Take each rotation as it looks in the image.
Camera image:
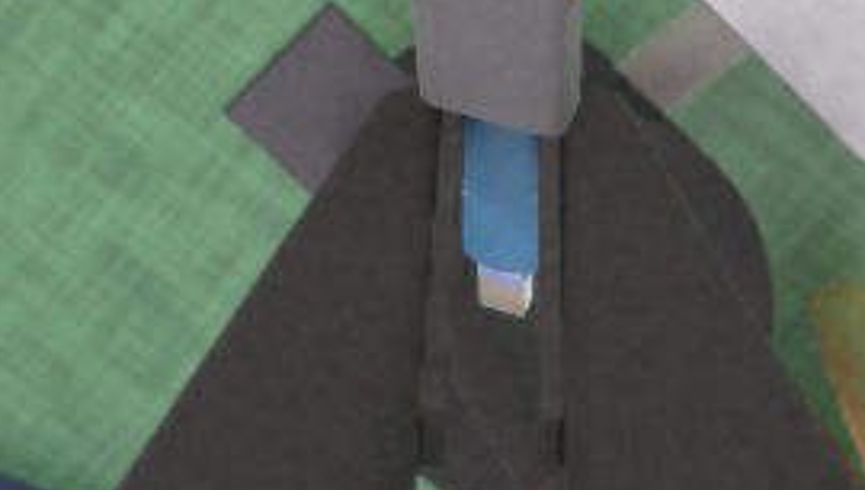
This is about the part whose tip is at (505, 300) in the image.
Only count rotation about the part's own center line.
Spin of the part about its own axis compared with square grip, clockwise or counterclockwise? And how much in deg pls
Clockwise, 19°
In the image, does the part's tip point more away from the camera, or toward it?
Away
